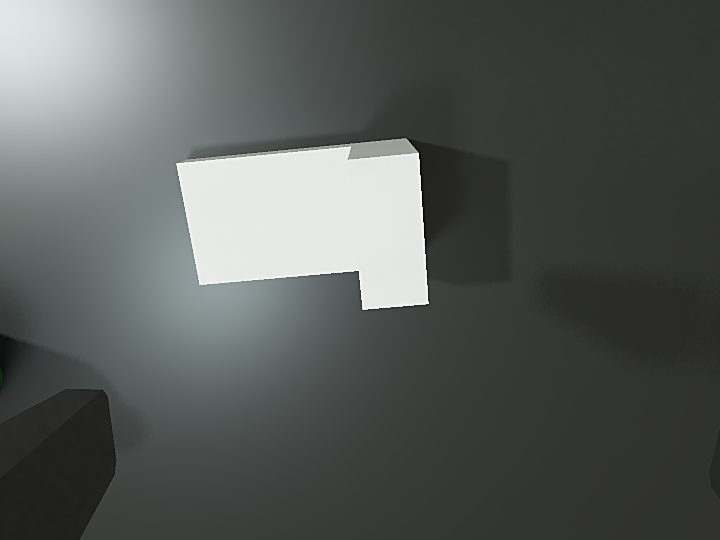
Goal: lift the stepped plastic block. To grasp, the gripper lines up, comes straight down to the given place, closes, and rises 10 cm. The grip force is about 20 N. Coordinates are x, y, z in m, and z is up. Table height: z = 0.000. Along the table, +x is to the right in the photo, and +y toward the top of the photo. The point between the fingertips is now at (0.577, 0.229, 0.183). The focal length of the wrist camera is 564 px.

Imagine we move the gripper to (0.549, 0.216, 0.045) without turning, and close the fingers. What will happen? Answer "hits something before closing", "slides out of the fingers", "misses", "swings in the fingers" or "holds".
holds

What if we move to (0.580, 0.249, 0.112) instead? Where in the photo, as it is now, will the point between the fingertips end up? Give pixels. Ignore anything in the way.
(406, 233)

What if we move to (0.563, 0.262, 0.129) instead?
(342, 199)

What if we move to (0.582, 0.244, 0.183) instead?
(441, 360)

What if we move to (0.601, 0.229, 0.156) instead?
(509, 366)

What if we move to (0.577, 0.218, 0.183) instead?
(412, 487)

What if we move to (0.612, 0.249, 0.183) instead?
(618, 336)

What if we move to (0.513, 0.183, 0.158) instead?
(143, 534)
